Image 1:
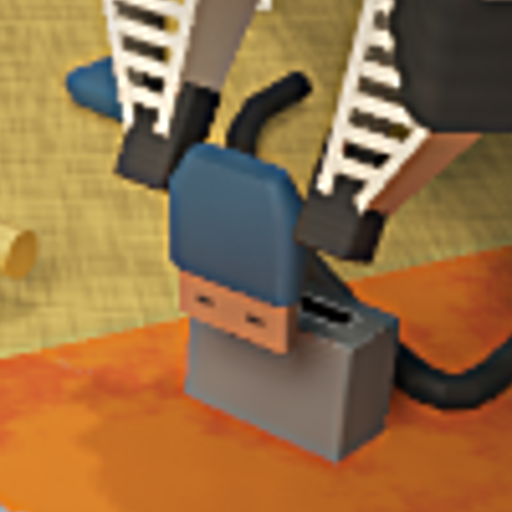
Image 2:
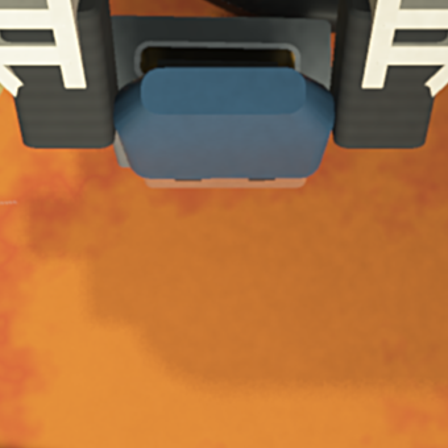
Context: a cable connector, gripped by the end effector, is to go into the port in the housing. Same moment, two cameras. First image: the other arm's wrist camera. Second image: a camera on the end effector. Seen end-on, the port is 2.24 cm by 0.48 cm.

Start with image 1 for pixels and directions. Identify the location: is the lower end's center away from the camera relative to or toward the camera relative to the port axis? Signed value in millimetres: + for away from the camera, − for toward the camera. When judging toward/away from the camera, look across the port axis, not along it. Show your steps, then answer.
Image 1: lower end at (236, 327), port at (295, 299)
Image 2: lower end at (225, 172), port at (217, 62)
Let g be the gap along the axis, d the offset away from image 1's camera, and s the offset to the right in image 1
s ≈ -9.0 mm
In image 1 it looks -5.3 mm out along the axis: 0.88 g + 0.47 d + 0.01 s = -5.3
In image 2 it looks 0.9 mm across the axis (right is positive): -0.53 d + 0.85 s = 0.9
Solving: g = 2.7 mm, d = -16.1 mm
So: -16.1
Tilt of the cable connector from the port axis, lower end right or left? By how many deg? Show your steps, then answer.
Lower end at (236, 327)
30 mm back along its center line: (238, 163)
If it were straight, that would be at (251, 157)
The difference has a component of 12.5 px left
At about 6.54 px/mm, that's 12.5 / 6.54 = 1.9 mm
Its upper end leans asin(1.9 / 30) = 4° that way, so its lower end points right
So: 4° right
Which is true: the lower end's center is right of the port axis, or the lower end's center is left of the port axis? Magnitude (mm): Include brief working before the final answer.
Lower end at (236, 327), port at (295, 299)
Gap along the axis ≈ 2.4 mm
Pushed straight in, it lands at (235, 340)
Its miss has a component of 55.1 px left
Scale that way ≈ 6.1 px/mm
Offset = 55.1 / 6.1 = 9.0 mm
So: 9.0 mm left
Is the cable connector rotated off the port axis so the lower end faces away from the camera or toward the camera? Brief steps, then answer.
If it were straight, the cable connector would be seen about 61° from end-on
It's seen about 57° from end-on
Its upper end leans 61 - 57 = 4° toward the camera, so its lower end points away from the camera
So: away
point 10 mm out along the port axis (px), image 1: (300, 246)
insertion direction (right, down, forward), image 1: [-0.02, 0.87, 0.50]
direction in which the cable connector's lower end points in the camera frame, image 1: [0.06, 0.83, 0.56]
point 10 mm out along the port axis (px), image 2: (217, 25)
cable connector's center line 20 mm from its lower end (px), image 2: (224, 124)
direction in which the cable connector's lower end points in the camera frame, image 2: [0.01, 0.20, 0.98]
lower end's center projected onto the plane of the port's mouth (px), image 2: (225, 179)
